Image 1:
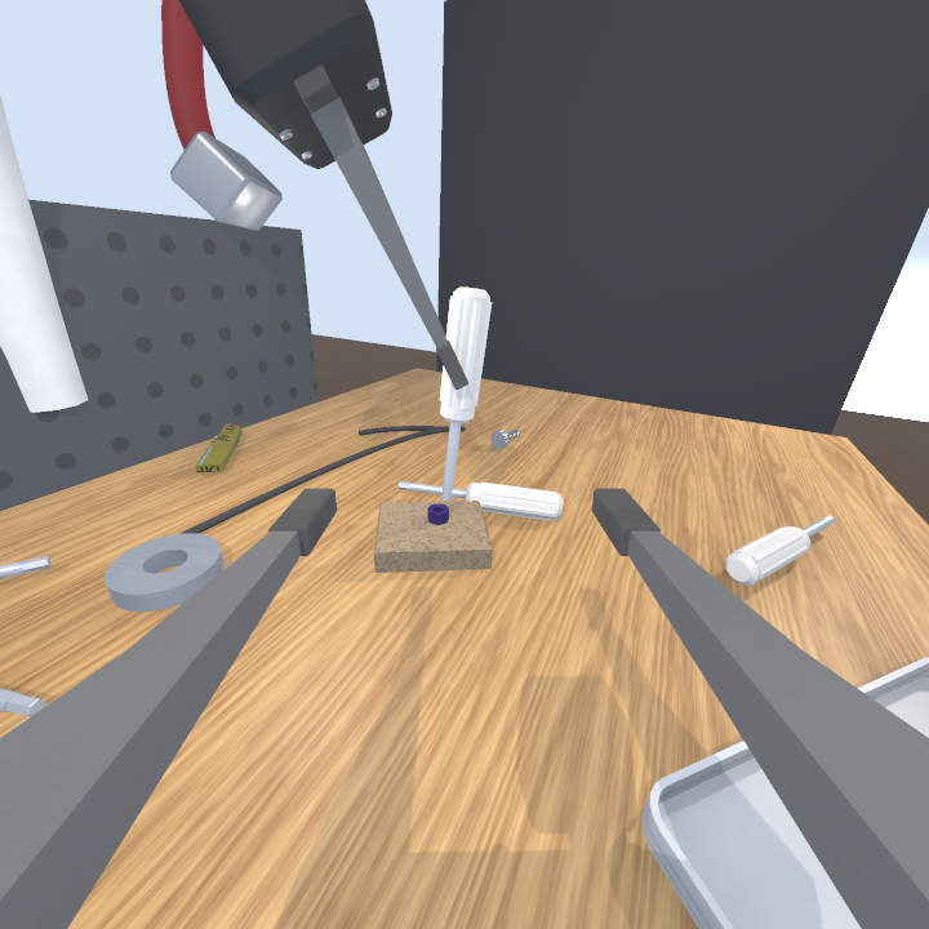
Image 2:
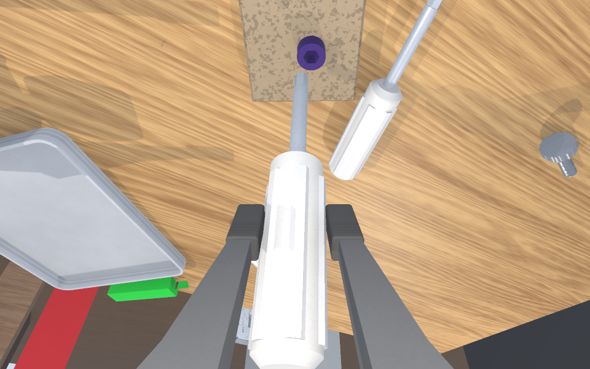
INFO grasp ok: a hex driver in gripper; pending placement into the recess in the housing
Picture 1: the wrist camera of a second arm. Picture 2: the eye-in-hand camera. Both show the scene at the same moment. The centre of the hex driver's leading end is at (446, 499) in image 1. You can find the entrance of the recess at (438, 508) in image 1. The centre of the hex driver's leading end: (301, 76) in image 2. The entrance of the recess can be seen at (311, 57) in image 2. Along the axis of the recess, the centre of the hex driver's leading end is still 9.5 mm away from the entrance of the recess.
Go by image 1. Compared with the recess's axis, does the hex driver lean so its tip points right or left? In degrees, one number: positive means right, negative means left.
-4
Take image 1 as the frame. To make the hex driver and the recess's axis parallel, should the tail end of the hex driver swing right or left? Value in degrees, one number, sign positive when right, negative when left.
-4
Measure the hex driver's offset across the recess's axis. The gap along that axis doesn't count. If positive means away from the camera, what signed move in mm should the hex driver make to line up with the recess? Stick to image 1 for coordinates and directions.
+4 mm
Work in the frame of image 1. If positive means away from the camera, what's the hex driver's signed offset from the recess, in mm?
-4 mm
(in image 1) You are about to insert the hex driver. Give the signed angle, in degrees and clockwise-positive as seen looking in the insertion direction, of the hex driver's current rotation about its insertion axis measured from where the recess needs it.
-9°
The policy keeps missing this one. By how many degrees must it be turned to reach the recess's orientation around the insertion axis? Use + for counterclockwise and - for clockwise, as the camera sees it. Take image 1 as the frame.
-9°
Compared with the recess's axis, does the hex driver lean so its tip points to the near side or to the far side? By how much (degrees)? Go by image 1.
1 degree to the far side
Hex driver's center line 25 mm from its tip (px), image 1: (450, 463)
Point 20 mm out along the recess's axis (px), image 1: (439, 481)
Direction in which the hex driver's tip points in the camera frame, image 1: [-0.12, 0.89, 0.43]
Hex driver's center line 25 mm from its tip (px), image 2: (299, 112)
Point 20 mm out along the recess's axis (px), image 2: (311, 80)
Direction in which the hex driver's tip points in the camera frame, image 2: [0.04, -0.78, 0.62]
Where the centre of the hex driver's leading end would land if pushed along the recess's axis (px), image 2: (301, 66)
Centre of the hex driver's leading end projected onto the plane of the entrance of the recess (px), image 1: (445, 512)
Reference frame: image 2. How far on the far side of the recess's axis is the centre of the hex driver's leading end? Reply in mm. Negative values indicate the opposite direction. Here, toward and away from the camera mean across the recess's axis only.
4
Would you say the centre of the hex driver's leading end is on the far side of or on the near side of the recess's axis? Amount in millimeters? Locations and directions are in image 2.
4 mm to the far side
